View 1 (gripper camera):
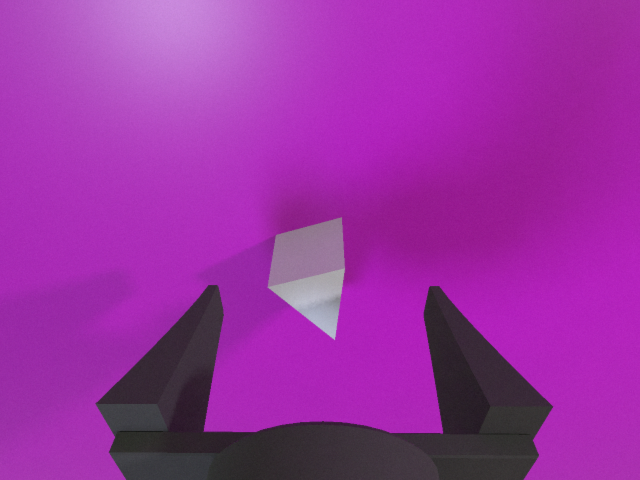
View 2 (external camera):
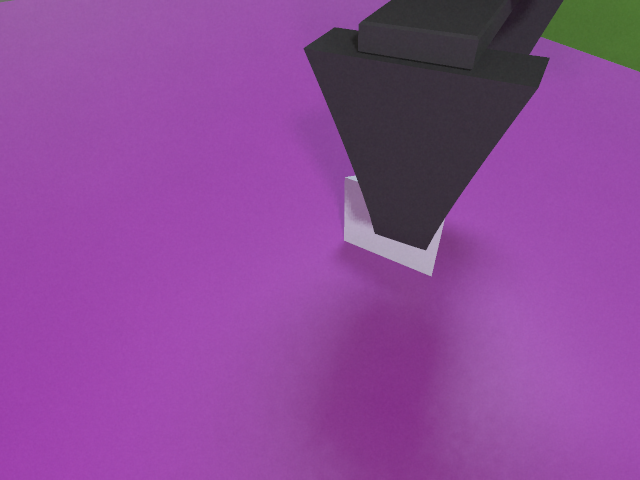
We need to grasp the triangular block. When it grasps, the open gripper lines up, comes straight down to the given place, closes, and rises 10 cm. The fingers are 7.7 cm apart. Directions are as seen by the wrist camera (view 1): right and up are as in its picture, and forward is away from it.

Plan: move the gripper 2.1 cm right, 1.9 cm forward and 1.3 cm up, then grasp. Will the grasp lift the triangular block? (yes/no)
no

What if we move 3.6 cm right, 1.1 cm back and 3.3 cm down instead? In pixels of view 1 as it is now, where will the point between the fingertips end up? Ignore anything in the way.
(425, 398)

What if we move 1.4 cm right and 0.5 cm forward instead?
(359, 297)

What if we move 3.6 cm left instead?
(228, 299)

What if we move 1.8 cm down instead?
(323, 348)

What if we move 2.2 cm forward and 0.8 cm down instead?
(323, 310)
